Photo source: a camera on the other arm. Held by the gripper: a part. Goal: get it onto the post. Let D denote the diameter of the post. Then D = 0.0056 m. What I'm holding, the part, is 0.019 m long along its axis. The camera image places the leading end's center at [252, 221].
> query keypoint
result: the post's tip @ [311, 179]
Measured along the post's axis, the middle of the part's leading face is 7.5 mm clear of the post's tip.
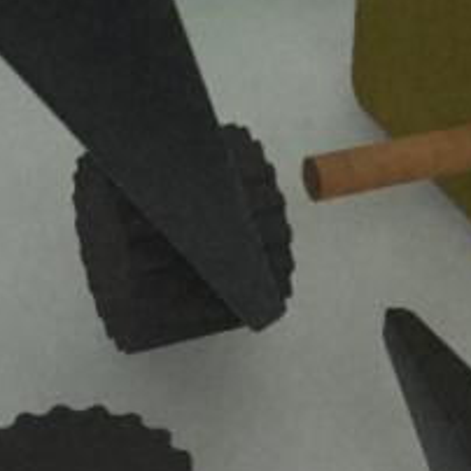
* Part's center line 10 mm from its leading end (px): [174, 238]
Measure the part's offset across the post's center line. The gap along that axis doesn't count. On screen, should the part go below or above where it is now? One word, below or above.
above
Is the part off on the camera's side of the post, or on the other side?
the other side
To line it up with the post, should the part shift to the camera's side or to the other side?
the camera's side
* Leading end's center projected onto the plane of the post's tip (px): [308, 209]
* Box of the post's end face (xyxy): [301, 156, 322, 202]
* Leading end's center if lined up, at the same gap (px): [254, 191]
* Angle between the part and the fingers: 64°
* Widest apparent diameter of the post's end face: 47 px
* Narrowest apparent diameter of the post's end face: 18 px
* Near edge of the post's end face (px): [320, 177]
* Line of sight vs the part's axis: 70°
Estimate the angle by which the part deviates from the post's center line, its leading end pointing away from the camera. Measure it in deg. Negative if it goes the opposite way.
0
